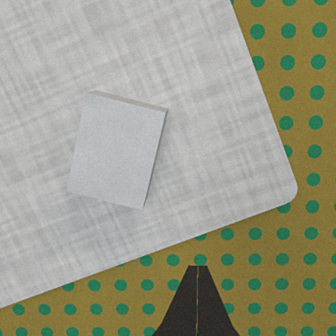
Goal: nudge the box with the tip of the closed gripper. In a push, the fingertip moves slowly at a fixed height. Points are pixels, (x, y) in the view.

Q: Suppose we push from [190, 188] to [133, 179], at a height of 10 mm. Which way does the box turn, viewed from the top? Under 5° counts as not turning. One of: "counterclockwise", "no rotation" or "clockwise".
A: clockwise
